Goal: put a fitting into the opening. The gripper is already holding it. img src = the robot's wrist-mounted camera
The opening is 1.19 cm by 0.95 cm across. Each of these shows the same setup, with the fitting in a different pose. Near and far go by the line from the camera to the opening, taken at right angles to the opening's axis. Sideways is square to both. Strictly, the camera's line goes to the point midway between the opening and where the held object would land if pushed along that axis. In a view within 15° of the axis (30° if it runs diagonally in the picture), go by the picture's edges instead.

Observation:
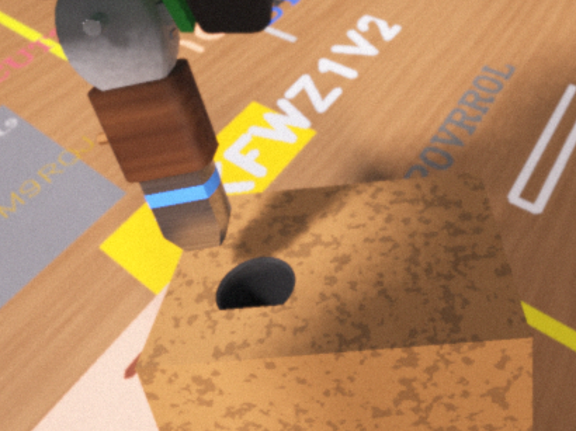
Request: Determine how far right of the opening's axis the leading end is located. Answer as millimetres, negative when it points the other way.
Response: -5.6
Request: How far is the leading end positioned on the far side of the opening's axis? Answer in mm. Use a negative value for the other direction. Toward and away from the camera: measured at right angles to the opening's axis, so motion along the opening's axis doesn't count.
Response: 4.3
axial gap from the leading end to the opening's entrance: 8.8 mm

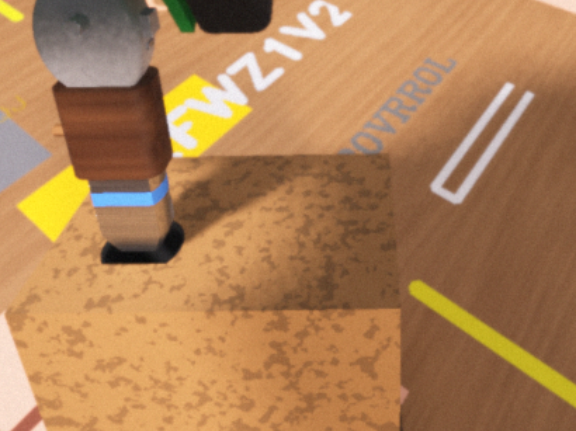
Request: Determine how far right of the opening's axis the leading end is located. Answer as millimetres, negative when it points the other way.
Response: 0.0
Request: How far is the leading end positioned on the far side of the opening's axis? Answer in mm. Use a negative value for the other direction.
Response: 0.0
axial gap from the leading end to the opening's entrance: 0.5 mm
